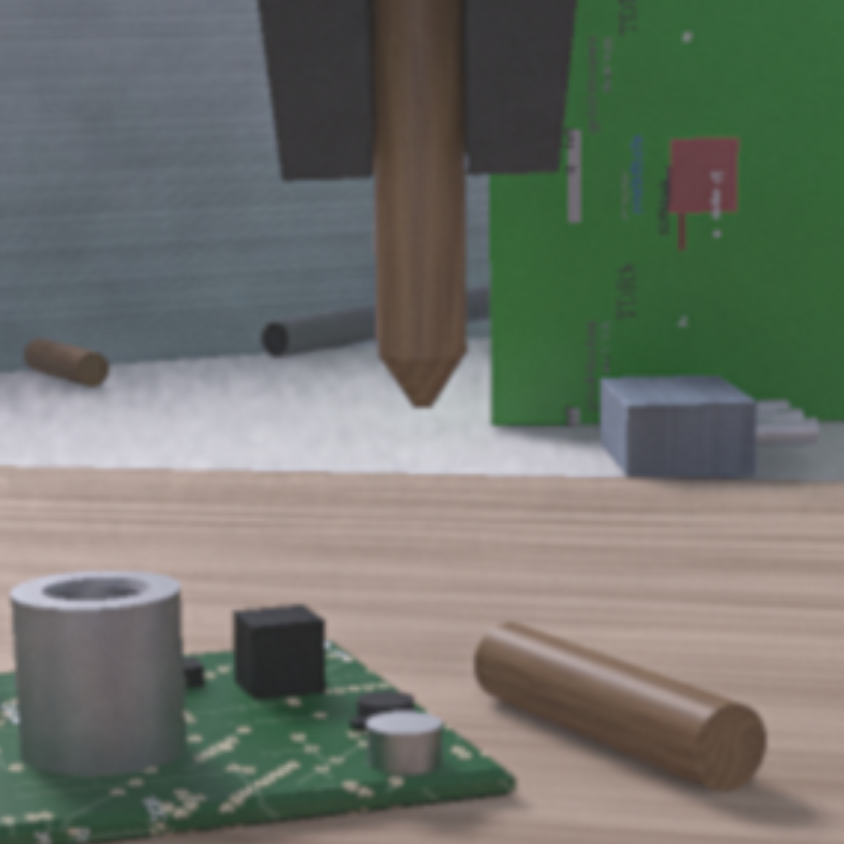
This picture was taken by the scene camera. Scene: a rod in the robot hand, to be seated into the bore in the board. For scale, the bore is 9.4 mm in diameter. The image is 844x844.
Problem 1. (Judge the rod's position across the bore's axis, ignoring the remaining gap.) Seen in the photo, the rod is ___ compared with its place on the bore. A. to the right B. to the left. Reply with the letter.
A
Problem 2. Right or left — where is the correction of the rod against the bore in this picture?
Left
